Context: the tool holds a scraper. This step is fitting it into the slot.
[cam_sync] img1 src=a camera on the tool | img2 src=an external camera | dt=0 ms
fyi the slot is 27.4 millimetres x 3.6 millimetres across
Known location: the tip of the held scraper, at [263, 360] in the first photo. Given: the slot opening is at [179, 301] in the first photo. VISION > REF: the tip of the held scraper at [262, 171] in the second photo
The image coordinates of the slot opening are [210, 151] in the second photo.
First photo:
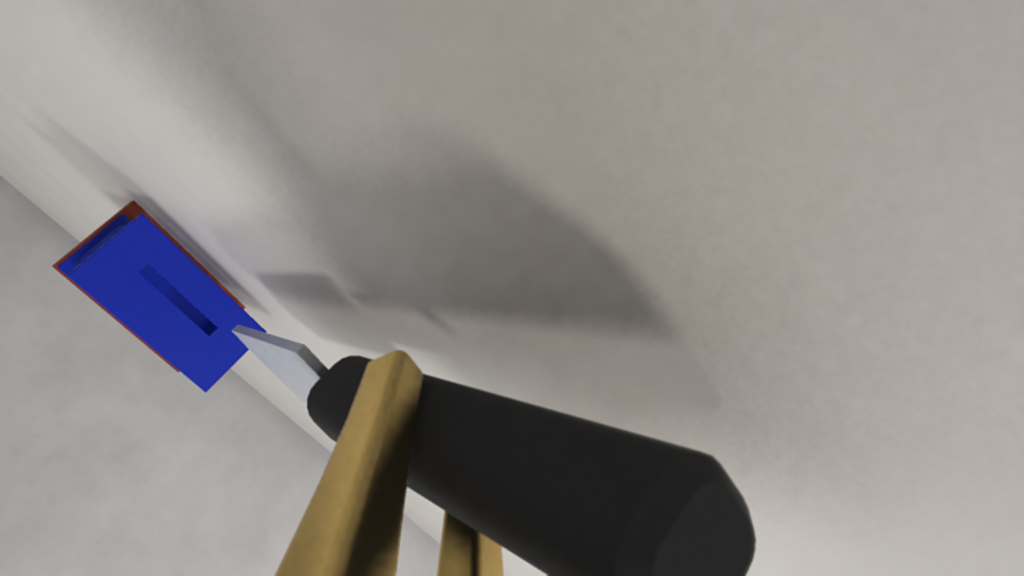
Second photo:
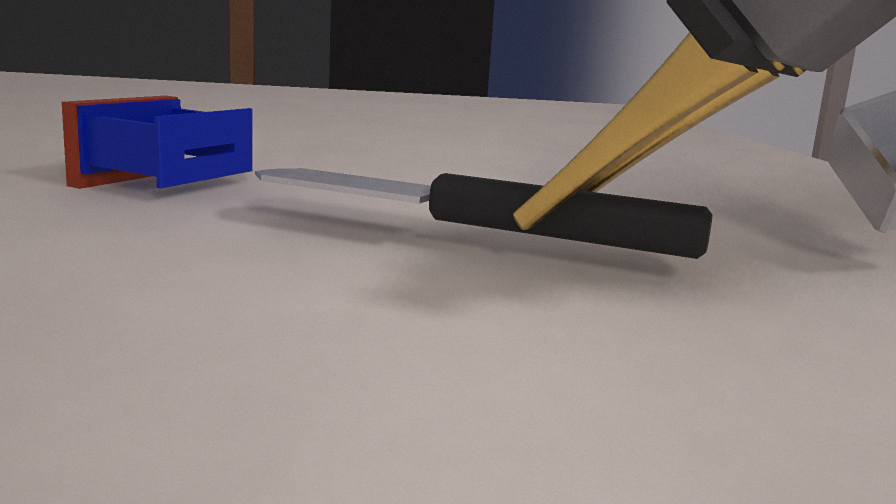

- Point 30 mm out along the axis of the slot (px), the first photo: [203, 312]
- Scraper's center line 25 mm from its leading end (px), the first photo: [288, 372]
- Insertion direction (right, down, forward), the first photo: [-0.60, -0.08, 0.80]
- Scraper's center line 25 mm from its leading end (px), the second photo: [326, 180]
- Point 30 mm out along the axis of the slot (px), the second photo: [273, 161]
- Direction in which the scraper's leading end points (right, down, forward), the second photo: [-0.93, -0.15, 0.34]
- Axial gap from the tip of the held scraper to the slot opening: 39.2 mm
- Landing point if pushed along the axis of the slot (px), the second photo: [176, 157]
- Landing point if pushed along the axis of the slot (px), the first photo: [224, 339]
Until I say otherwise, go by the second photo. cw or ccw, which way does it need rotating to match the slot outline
ccw
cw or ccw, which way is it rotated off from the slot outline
cw
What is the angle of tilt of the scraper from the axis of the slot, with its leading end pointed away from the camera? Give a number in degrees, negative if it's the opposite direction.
-5.1
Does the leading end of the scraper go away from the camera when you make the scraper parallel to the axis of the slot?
Yes
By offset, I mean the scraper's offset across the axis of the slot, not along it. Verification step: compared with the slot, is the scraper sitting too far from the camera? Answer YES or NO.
NO
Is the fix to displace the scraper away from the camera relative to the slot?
Yes
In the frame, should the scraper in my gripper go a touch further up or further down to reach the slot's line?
up
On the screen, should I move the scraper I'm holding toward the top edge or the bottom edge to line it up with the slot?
top
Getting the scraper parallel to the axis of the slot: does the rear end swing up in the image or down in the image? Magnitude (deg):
1.2° down
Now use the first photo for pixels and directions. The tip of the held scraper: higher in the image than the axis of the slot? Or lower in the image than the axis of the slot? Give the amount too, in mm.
12.8 mm lower
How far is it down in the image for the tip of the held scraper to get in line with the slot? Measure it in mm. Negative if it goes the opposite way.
-12.8
